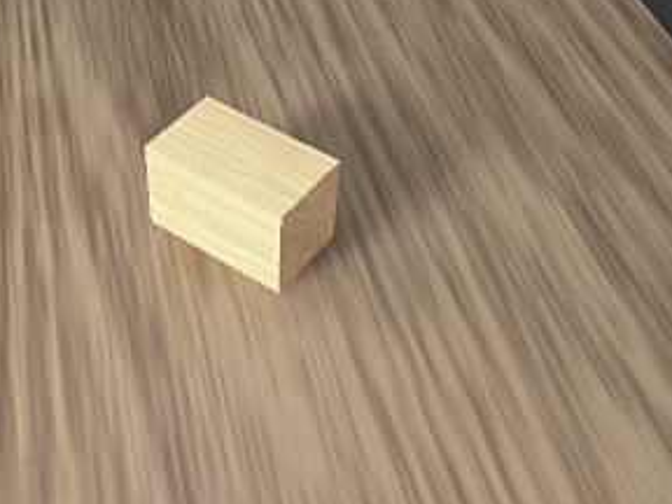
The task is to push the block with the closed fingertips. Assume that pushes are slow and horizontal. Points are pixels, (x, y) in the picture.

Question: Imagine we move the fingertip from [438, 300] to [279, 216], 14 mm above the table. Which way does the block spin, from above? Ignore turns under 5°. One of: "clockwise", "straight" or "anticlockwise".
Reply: straight
